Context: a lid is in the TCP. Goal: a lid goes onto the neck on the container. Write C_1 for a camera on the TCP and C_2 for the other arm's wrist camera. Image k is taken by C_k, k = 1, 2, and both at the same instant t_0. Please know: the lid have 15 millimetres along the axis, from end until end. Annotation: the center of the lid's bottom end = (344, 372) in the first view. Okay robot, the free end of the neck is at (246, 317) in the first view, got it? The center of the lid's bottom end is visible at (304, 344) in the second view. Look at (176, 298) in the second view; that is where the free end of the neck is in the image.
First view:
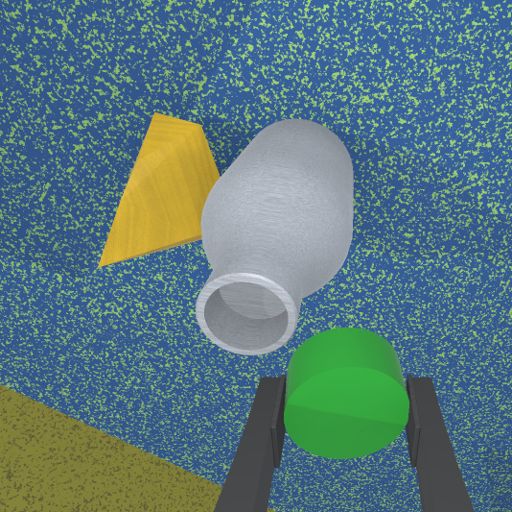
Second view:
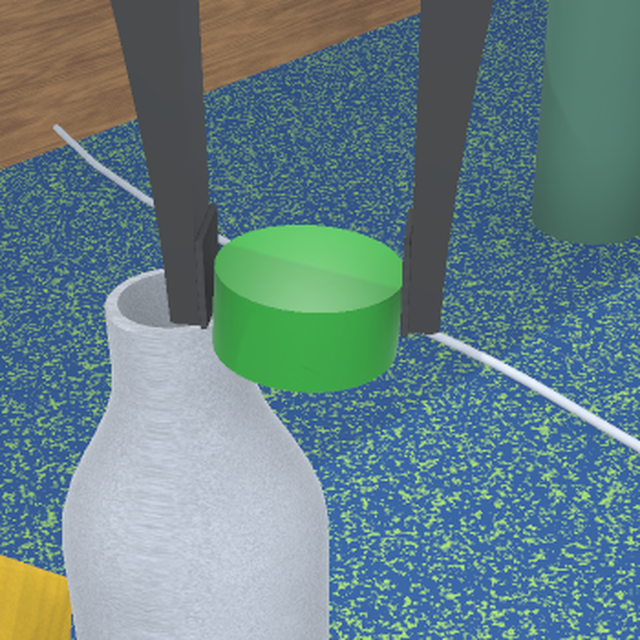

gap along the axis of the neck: 1.4 mm
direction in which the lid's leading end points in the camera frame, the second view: [-0.01, 0.82, 0.58]
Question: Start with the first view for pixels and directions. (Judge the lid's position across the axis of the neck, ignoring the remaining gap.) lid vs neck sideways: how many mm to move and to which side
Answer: 28.3 mm, left
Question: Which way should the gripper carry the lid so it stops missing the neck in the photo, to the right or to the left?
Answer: It should carry it to the left.
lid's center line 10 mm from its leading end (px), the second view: (308, 291)
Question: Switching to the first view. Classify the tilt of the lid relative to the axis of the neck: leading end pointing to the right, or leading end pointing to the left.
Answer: left
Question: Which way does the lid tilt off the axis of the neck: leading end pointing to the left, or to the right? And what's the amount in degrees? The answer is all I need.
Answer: 5 deg left
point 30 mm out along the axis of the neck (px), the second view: (163, 142)
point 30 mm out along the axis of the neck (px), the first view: (211, 412)
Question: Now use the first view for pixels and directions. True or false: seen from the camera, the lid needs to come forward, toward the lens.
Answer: True
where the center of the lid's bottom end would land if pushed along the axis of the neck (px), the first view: (344, 368)
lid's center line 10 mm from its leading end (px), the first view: (346, 400)
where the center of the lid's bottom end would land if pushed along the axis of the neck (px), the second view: (304, 351)
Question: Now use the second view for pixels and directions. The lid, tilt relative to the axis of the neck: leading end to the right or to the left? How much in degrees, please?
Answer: 5 deg left
